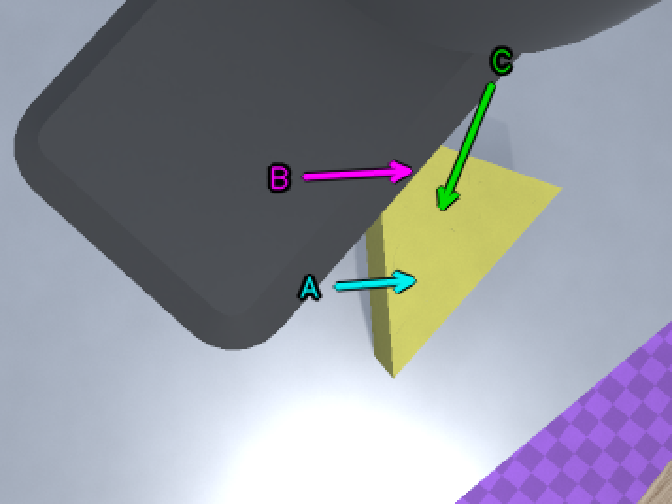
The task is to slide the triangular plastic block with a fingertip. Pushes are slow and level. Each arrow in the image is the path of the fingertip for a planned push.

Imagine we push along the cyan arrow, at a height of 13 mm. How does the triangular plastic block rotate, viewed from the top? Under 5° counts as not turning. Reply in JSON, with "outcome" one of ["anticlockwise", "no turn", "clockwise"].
{"outcome": "anticlockwise"}
